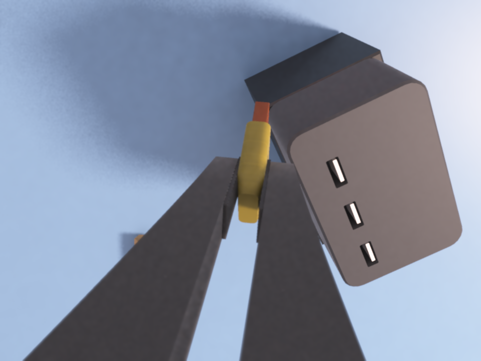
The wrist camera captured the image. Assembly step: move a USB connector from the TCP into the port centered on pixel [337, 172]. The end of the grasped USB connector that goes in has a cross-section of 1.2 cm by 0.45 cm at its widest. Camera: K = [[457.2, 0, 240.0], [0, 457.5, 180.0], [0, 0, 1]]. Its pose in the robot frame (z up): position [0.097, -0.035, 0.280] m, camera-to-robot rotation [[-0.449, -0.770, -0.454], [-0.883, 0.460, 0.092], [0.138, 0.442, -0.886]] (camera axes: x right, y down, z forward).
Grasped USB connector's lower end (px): (261, 115)
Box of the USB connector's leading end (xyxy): [254, 100, 269, 129]
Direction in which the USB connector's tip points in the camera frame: [0.13, -0.77, 0.63]
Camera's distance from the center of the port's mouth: 17.1 cm
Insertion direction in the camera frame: [-0.14, -0.44, 0.89]
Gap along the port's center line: 4.7 mm
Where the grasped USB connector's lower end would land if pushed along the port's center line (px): (259, 111)
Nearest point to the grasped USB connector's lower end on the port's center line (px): (341, 178)

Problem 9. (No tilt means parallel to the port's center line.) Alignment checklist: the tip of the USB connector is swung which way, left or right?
right

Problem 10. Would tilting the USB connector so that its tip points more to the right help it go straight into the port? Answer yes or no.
no

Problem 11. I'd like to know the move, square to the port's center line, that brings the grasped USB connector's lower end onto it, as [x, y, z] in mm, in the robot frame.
[-35.3, -15.0, 0.0]

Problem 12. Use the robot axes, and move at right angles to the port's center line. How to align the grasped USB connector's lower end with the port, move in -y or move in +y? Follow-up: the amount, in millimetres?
-y, 15.0 mm

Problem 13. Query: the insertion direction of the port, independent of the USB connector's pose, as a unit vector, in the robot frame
[0.00, 0.00, -1.00]

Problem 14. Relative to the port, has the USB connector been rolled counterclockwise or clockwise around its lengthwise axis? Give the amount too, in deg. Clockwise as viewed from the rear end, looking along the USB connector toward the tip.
Clockwise, 24 degrees

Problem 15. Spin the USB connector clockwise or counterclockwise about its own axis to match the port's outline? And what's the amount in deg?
Counterclockwise, 24 degrees

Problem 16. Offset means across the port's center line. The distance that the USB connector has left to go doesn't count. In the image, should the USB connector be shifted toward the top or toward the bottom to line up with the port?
Toward the bottom

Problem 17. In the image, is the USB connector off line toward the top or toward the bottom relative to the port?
Toward the top

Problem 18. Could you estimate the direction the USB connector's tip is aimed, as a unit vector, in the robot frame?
[0.25, -0.41, -0.88]

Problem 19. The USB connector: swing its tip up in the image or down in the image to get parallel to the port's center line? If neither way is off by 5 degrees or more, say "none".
Down

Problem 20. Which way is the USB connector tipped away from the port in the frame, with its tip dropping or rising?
rising
